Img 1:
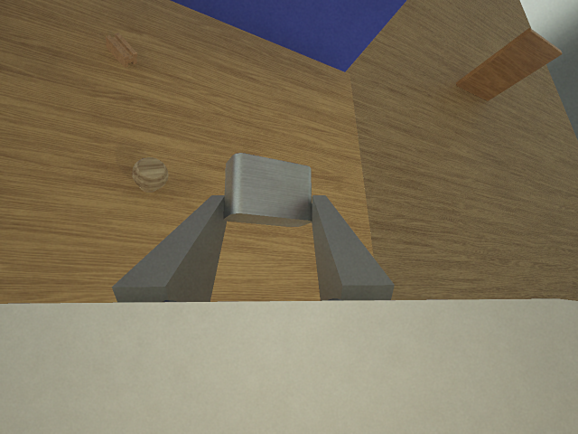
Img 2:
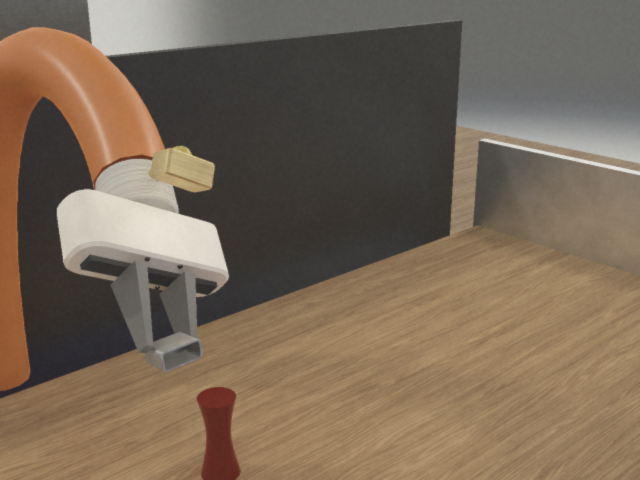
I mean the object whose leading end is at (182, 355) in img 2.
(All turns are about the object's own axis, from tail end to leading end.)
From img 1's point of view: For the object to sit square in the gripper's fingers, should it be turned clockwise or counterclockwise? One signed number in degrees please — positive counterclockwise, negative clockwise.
26.5

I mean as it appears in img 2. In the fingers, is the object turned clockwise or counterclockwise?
counterclockwise

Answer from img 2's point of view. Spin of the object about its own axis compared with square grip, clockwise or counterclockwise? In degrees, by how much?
counterclockwise, 26.5°
